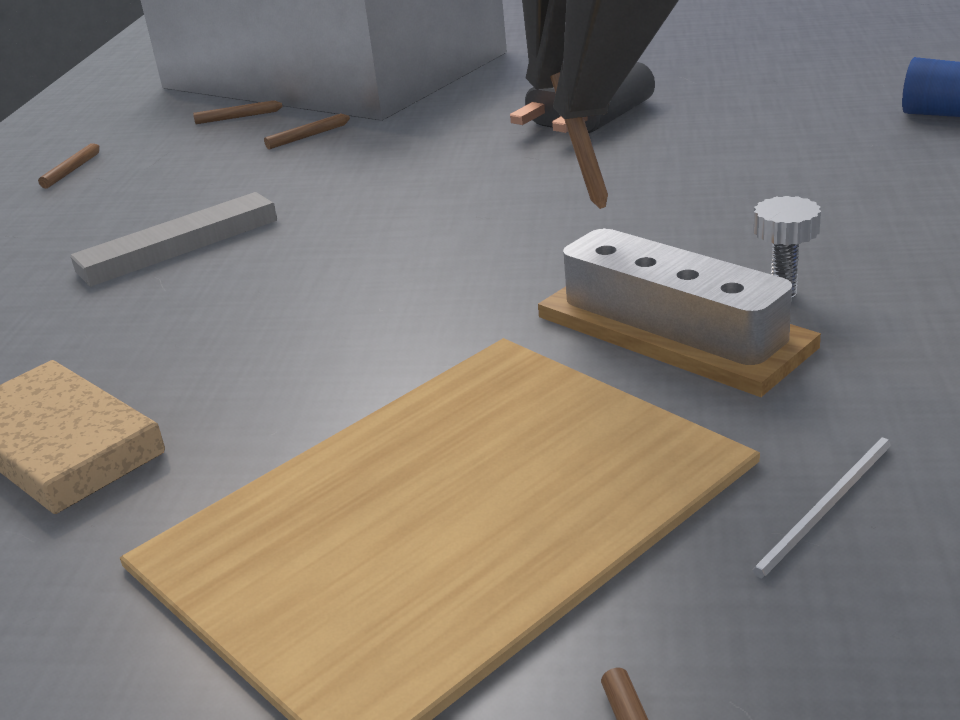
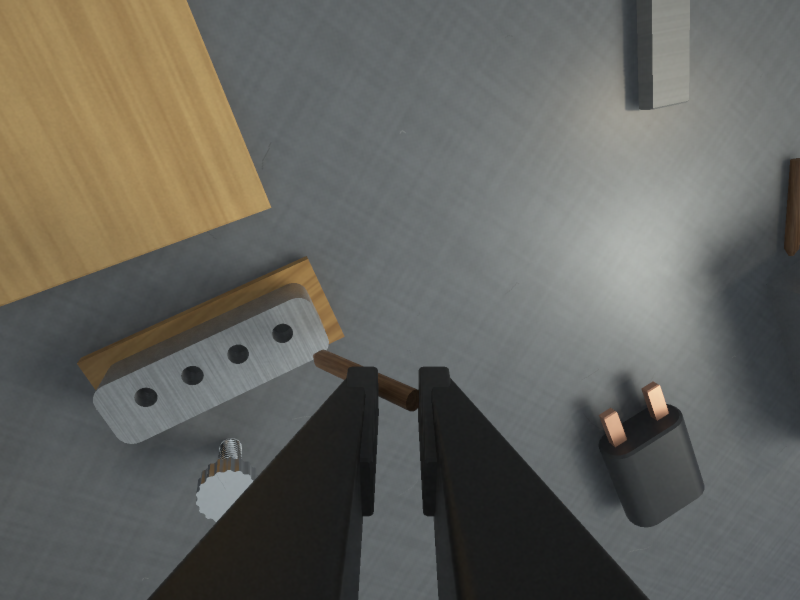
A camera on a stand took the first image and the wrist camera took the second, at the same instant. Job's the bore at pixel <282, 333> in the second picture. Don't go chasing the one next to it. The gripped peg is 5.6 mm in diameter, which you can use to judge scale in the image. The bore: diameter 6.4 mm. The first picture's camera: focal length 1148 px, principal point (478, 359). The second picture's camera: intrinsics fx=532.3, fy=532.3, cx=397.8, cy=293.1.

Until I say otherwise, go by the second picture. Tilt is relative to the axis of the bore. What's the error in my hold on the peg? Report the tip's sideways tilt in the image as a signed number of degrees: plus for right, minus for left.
-27.6°
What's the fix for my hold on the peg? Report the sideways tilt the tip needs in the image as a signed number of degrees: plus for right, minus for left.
27.6°
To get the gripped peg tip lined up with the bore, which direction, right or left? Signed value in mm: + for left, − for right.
7.9
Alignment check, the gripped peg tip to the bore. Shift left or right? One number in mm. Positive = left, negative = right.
7.9
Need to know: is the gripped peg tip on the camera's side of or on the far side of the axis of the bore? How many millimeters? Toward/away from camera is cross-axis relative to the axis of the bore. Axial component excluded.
Far side, 5.9 mm
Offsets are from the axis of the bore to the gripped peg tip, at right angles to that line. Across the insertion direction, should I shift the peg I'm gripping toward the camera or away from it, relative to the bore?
I should shift it toward the camera.
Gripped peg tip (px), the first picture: (602, 208)
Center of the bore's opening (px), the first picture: (605, 250)
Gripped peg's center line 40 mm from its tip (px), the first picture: (561, 79)
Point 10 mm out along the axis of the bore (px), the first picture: (604, 219)
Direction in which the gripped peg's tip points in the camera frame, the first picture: [0.32, 0.94, 0.11]
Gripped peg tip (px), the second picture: (315, 355)
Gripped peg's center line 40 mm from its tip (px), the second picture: (408, 398)
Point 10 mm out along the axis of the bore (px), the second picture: (284, 345)
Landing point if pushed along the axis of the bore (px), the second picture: (312, 344)
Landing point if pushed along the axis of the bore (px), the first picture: (604, 235)
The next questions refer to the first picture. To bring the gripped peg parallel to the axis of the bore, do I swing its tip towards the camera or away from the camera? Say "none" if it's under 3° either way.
Away
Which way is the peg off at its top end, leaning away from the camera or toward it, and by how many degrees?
Away from the camera, 23.2°
